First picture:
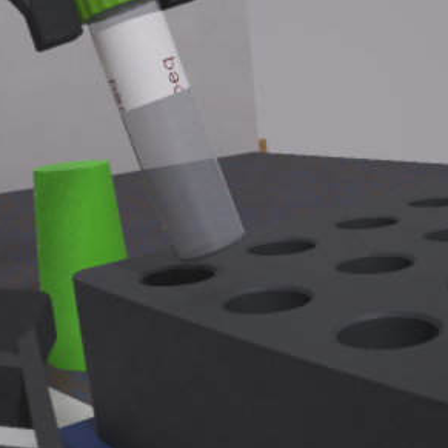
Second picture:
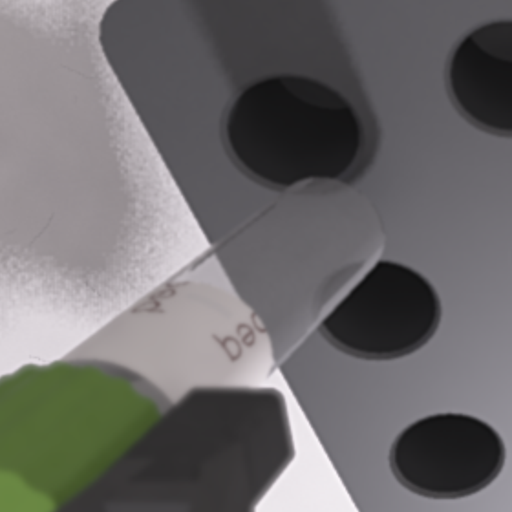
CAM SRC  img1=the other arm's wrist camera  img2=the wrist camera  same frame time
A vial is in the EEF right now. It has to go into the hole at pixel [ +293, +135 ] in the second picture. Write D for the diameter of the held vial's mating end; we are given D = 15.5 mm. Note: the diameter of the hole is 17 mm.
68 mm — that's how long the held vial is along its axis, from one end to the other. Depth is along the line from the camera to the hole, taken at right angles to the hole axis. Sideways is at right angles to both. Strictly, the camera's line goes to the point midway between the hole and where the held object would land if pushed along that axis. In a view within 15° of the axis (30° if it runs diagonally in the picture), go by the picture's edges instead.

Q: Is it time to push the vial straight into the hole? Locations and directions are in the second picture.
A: No. Tilt the vial's back end 15 degrees right, pivoting on its tip. Move the vial 9.0 mm left and 7.9 mm toward the camera. Then guide it straight in.
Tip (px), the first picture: [211, 248]
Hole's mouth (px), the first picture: [177, 274]
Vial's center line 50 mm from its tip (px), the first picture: [126, 24]
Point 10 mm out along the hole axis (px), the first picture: [172, 231]
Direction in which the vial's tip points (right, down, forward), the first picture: [0.34, 0.93, 0.12]
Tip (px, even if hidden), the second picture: [331, 226]
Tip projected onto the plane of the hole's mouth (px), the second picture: [340, 203]
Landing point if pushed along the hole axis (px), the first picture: [214, 281]

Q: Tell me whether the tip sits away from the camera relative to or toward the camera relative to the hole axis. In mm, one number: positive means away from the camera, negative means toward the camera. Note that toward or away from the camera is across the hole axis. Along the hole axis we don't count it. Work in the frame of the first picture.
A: -8.8
